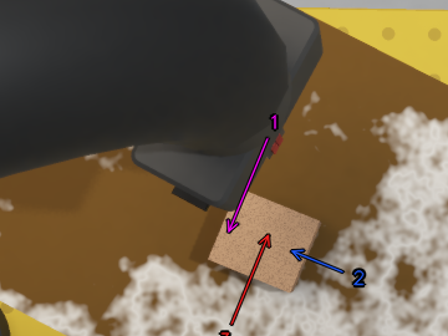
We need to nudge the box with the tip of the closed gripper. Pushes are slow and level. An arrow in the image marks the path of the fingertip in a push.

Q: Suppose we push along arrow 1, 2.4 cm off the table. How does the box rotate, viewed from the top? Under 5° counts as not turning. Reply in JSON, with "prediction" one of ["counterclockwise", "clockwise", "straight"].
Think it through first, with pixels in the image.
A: The push goes from (267, 138) to (228, 231).
In the image, it goes mostly down.
The center of mass is at (266, 240).
The push's line passes left of the center of mass.
Pushing down, left of the center of mass, turns it counterclockwise.
Answer: {"prediction": "counterclockwise"}
